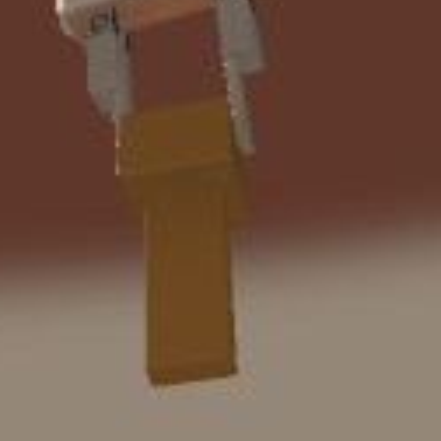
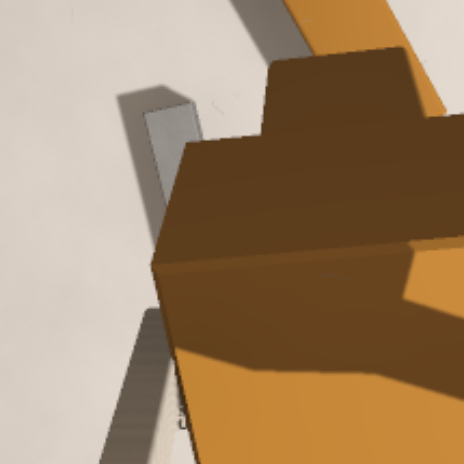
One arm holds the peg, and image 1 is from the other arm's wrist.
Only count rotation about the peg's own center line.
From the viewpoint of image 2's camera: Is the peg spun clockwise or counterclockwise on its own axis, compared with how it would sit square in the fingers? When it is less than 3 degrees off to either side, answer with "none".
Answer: Counterclockwise
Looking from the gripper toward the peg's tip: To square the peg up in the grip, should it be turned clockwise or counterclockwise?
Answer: Clockwise
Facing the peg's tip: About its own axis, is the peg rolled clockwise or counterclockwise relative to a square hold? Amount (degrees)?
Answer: Clockwise, 7 degrees
